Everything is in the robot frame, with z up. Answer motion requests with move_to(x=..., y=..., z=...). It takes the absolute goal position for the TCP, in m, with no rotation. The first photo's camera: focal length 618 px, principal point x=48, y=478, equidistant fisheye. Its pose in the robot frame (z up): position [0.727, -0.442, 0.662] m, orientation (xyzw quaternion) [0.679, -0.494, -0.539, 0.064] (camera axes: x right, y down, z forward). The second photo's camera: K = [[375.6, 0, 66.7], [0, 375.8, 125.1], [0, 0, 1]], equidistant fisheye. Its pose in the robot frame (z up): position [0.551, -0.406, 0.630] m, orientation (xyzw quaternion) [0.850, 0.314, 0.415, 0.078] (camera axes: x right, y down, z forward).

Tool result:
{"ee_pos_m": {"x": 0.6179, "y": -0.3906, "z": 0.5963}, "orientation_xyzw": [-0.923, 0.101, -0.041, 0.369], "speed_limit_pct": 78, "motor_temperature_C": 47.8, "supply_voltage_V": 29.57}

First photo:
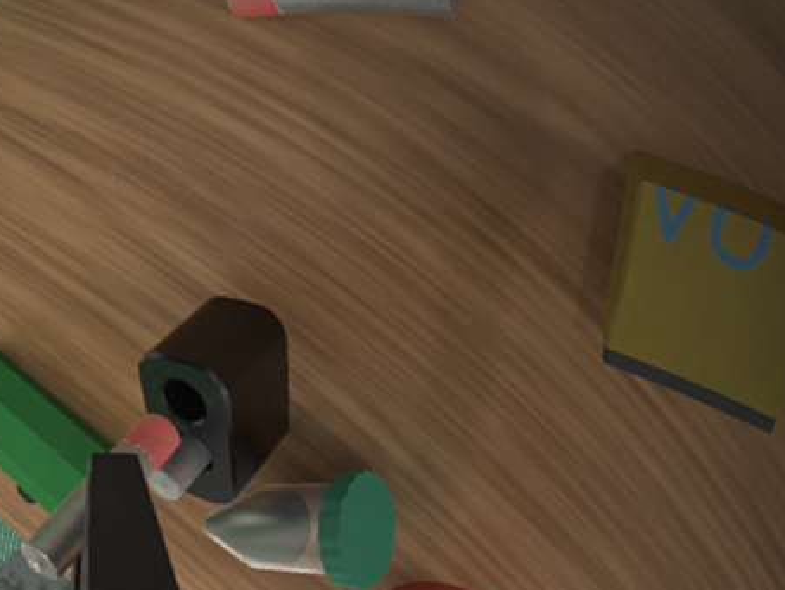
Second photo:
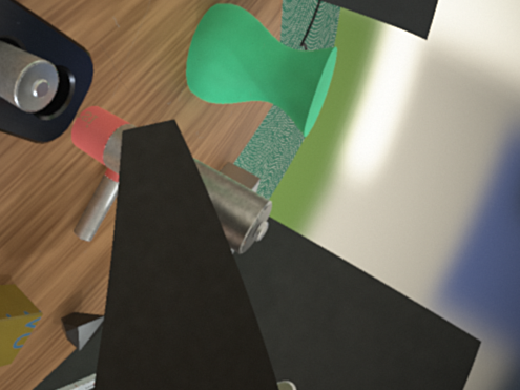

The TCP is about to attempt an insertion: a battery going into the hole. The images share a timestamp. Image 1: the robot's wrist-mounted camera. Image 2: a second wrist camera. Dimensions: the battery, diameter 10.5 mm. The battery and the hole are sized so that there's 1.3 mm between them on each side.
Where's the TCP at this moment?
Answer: {"x": 0.6179, "y": -0.3906, "z": 0.5963}
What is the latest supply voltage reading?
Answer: 29.57 V
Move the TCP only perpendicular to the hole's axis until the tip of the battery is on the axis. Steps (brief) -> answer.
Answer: Now at {"x": 0.6179, "y": -0.3906, "z": 0.5963}
Move by {"x": -0.0026, "y": 0.0025, "z": 0.0000}
x: 0.6179 - 0.0026 = 0.6153
y: -0.3906 + 0.0025 = -0.3881
z: 0.5963 + 0.0000 = 0.5963
Answer: move_to(x=0.6153, y=-0.3881, z=0.5963)
